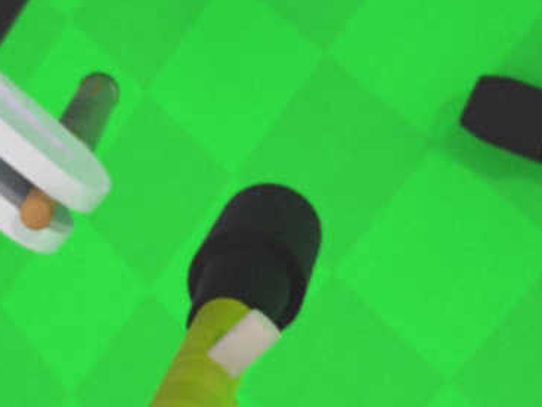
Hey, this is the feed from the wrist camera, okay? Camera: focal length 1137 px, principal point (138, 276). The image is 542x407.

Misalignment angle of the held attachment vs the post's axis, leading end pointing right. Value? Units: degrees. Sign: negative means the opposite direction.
9.9

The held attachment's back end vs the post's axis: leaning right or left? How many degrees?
left, 9.9°
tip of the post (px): (35, 215)
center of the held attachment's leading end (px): (269, 233)
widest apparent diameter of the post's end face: 27 px
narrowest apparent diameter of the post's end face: 25 px
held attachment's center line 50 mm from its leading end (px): (209, 365)
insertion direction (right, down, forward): [0.07, -0.35, 0.93]
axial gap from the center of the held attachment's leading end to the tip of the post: 3 mm
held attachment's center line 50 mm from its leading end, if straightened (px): (285, 371)
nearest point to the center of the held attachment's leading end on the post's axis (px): (32, 222)
